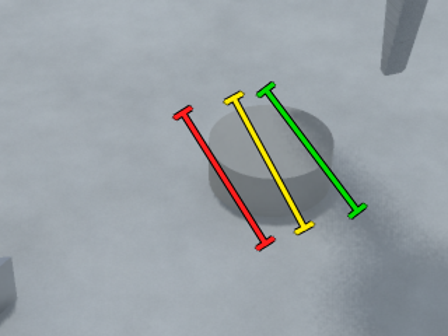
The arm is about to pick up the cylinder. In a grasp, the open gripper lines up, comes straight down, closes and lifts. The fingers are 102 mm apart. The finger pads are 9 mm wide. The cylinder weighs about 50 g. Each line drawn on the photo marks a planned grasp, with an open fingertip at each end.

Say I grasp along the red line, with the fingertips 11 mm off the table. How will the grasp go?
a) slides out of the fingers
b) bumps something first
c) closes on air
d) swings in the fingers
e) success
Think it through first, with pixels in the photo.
Open fingertips: (182, 112) and (265, 243)
Way in: clear.
The fingers overlap it by 10 mm from their tips.
They meet a corner or a slope.
That's too steep for friction to hold.
Answer: a
